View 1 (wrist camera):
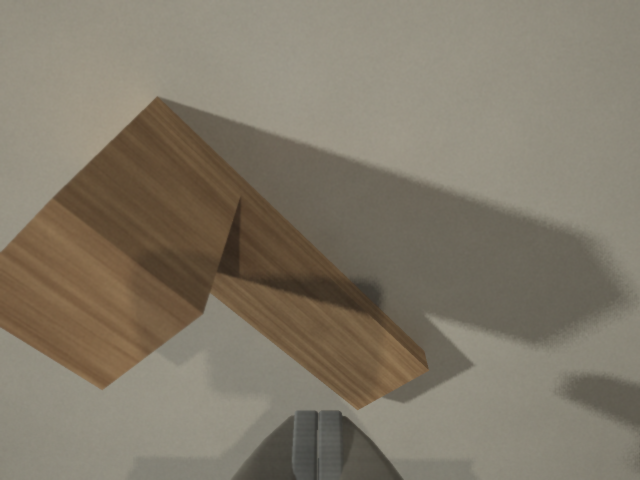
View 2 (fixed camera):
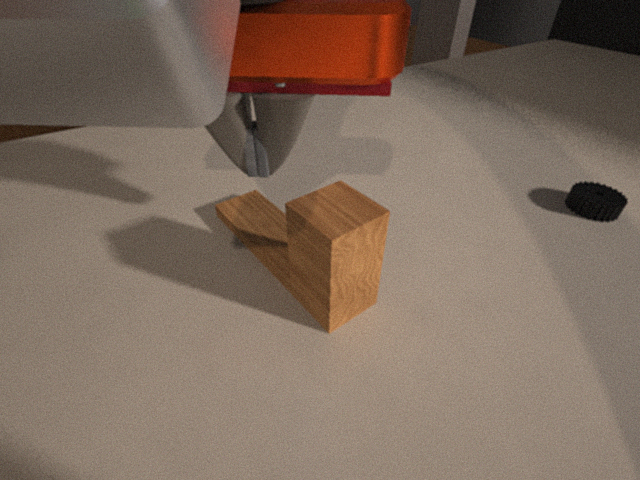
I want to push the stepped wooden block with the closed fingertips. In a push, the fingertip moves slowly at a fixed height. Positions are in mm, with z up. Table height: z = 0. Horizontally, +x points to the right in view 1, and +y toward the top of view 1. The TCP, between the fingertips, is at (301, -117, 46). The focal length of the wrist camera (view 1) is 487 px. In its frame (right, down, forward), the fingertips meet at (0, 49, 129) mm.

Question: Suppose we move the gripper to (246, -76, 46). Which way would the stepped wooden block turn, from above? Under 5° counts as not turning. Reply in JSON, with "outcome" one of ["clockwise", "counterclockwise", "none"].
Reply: {"outcome": "clockwise"}

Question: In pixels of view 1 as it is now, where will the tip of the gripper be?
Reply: (68, 303)

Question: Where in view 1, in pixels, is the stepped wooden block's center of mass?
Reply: (199, 258)

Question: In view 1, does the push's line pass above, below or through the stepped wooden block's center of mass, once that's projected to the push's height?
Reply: Below it
